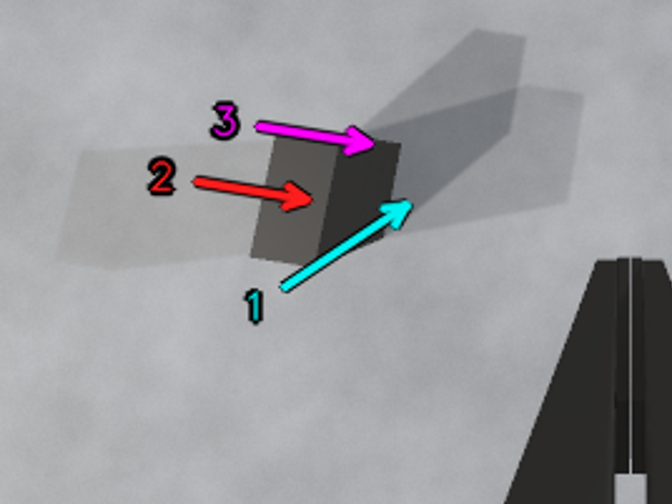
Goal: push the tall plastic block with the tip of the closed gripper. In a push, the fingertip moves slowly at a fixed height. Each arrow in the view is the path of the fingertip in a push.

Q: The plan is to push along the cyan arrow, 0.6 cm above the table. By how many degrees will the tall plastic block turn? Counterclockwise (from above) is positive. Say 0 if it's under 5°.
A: 34
